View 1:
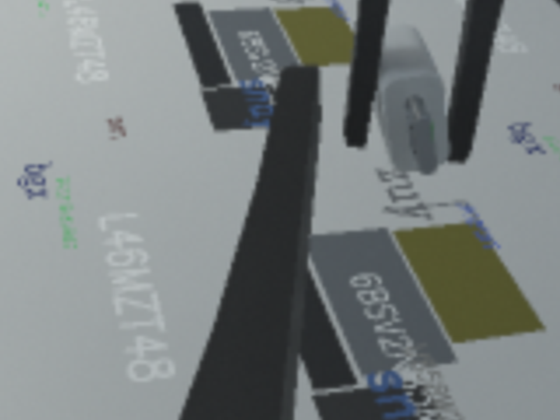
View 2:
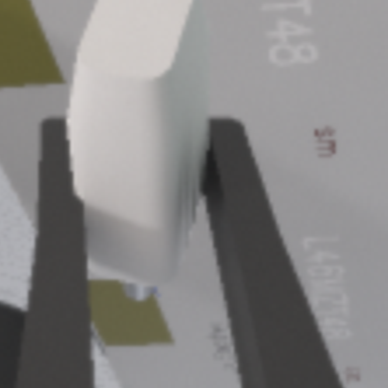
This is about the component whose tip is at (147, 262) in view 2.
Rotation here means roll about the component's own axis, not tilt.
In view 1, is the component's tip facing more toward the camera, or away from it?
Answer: Toward
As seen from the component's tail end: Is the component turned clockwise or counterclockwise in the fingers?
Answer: Clockwise
